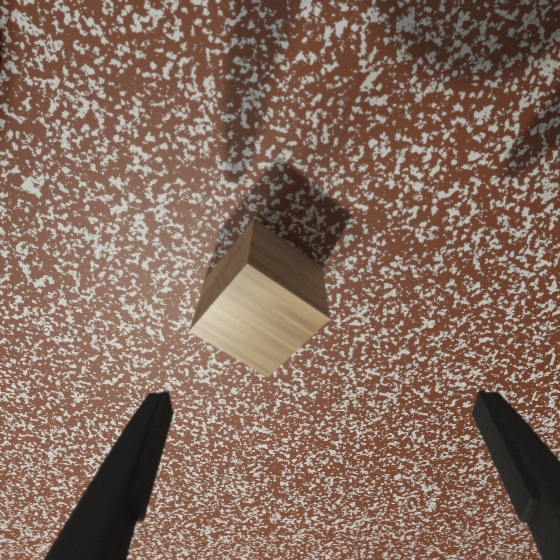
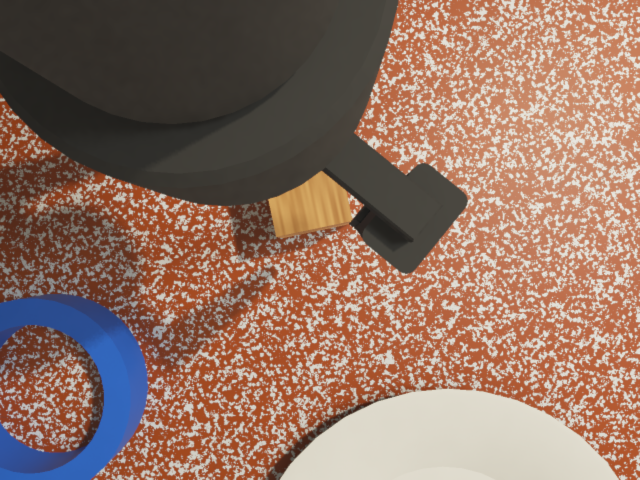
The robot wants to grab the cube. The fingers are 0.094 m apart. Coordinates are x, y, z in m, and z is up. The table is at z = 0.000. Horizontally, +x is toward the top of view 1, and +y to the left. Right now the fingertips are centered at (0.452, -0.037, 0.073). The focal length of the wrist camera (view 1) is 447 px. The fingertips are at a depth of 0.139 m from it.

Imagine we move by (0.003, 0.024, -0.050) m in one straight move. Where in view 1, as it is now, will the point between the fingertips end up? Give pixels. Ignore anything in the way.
(253, 301)

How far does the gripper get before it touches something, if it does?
All the way
